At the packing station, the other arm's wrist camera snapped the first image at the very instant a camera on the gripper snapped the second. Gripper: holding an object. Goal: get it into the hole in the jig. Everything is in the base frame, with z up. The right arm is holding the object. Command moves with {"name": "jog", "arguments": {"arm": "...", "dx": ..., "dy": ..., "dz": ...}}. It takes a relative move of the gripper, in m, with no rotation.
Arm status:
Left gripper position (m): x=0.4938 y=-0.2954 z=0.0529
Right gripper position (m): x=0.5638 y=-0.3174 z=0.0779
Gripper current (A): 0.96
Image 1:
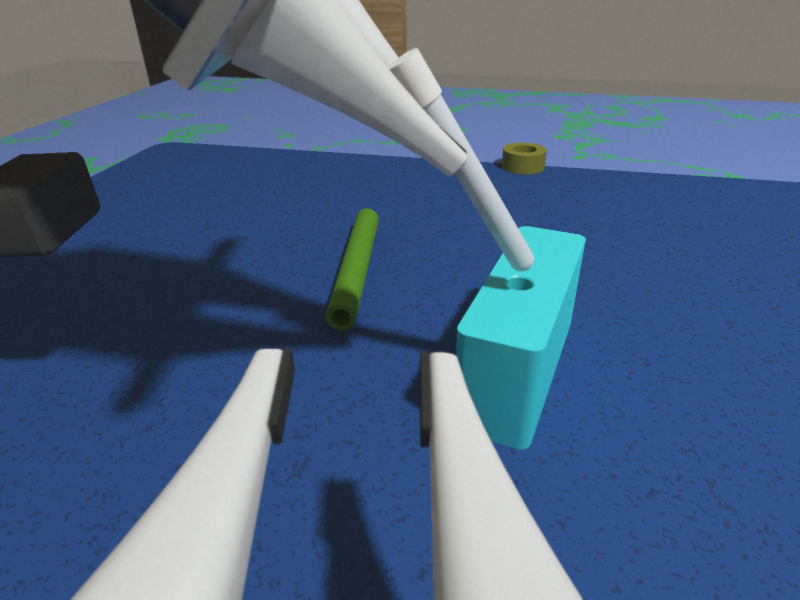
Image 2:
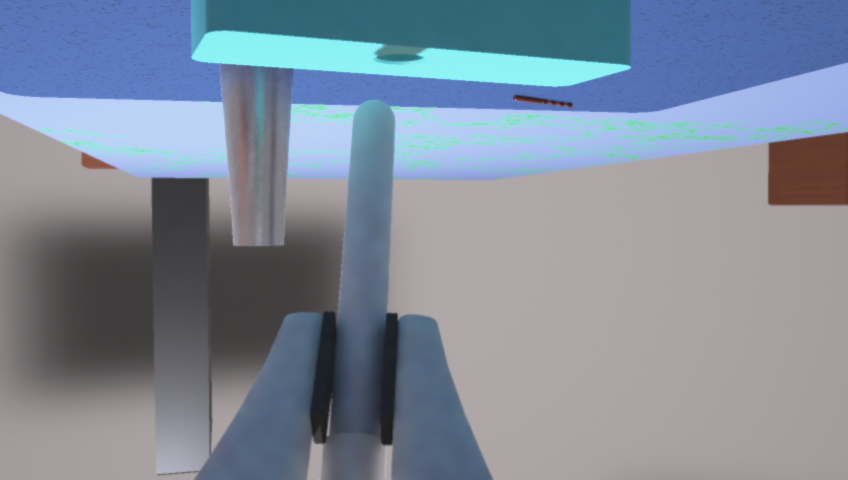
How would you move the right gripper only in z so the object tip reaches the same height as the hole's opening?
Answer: {"name": "jog", "arguments": {"arm": "right", "dx": 0.0000, "dy": 0.0000, "dz": -0.0087}}

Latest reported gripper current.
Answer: 0.96 A

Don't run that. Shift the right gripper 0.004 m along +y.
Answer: {"name": "jog", "arguments": {"arm": "right", "dx": 0.0000, "dy": 0.0040, "dz": 0.0000}}
